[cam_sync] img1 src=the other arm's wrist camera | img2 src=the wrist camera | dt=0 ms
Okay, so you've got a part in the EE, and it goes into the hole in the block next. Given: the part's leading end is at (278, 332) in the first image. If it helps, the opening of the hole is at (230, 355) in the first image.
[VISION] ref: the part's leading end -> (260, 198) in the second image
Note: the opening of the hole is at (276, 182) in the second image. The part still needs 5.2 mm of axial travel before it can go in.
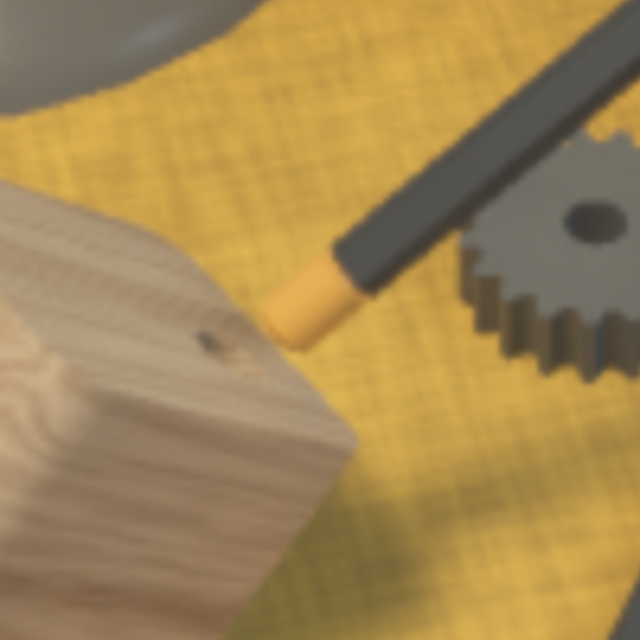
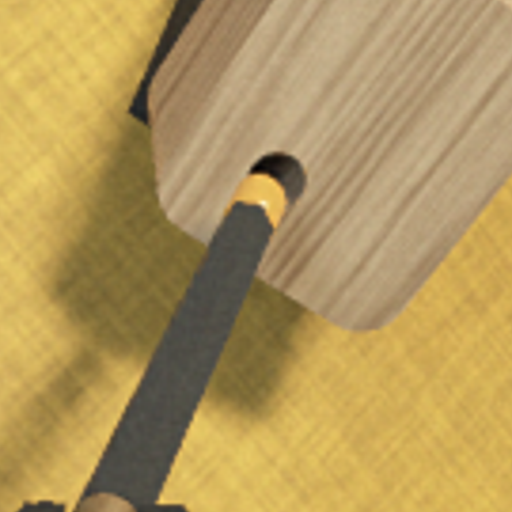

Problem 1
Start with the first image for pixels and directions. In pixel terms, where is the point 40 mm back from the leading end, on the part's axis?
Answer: (562, 97)
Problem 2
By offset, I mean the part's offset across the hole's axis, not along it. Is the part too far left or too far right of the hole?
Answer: right
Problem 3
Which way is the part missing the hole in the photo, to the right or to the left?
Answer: It's missing it to the right.
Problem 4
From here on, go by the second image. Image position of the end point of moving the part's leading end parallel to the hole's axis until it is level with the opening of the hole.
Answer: (257, 184)
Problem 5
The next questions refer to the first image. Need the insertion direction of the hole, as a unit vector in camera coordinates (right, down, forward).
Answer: [-0.56, 0.81, 0.19]
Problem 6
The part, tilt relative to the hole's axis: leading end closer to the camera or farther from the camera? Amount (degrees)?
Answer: farther, 2 degrees
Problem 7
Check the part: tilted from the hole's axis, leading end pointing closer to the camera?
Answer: no
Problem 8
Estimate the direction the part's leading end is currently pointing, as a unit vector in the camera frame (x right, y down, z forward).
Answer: [-0.75, 0.63, 0.22]
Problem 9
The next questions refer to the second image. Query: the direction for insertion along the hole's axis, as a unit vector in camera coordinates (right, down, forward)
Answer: [-0.05, -0.59, 0.81]
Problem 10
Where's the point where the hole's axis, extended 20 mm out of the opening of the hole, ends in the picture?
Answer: (290, 237)
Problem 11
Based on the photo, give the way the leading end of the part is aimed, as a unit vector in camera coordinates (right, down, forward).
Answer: [0.21, -0.57, 0.80]
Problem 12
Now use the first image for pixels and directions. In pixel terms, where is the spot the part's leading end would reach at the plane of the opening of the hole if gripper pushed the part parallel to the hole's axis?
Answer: (251, 370)
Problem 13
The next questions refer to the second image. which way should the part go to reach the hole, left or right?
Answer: right
